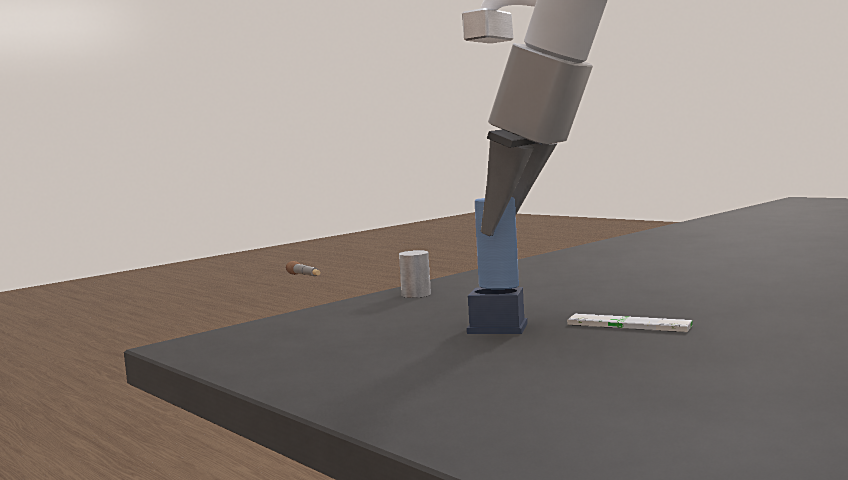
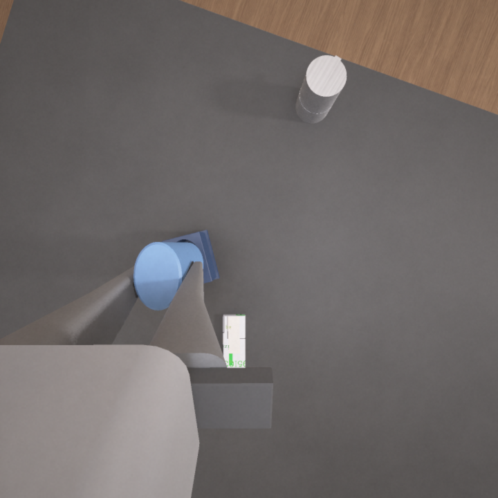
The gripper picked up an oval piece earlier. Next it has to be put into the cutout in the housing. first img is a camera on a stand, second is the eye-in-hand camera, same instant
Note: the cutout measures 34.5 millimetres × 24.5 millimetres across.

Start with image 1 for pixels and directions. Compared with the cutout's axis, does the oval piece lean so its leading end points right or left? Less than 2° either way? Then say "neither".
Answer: neither
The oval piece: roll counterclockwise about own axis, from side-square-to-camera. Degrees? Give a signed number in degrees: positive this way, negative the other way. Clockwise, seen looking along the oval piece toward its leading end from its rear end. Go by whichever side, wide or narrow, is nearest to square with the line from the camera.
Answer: -24
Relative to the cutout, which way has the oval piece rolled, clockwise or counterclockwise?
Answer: clockwise
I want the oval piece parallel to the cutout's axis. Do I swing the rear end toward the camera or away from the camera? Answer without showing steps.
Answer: toward
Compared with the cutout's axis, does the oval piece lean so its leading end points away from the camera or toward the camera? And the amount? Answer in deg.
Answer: 2° toward
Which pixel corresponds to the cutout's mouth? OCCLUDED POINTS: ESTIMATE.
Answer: [495, 291]
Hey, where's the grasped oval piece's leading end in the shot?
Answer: [498, 287]
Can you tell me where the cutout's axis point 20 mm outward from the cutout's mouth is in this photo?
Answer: [494, 266]
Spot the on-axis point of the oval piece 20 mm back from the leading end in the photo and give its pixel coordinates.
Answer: [497, 262]
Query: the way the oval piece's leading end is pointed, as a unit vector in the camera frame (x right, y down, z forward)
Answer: [0.06, 0.99, 0.11]
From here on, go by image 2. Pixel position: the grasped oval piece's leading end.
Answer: [188, 264]
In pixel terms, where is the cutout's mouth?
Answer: [186, 261]
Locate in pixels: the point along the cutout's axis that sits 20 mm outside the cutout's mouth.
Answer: [179, 263]
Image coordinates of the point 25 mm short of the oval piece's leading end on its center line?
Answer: [180, 267]
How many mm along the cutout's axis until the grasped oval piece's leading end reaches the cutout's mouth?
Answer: 3 mm
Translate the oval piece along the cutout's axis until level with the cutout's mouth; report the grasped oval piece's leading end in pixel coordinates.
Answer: [189, 264]
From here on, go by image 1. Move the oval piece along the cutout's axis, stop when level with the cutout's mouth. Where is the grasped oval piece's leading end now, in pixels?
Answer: [499, 290]
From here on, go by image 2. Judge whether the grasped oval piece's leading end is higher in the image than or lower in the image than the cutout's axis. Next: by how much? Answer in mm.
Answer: 2 mm lower
